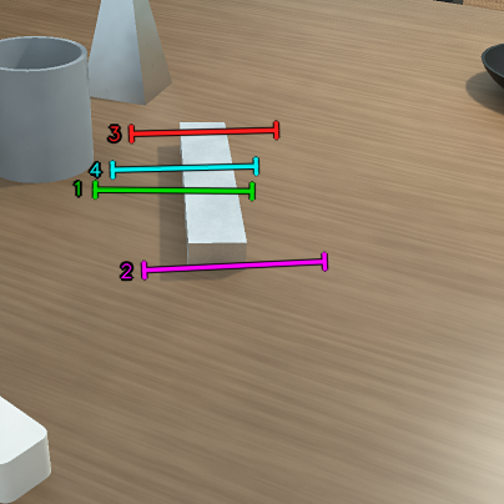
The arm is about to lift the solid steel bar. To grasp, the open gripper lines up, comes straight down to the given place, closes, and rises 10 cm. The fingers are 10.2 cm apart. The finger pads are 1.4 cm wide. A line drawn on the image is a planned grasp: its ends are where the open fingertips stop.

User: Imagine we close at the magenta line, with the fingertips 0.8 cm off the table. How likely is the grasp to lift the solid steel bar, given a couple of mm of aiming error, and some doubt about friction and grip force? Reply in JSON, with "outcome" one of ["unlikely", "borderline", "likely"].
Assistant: {"outcome": "unlikely"}
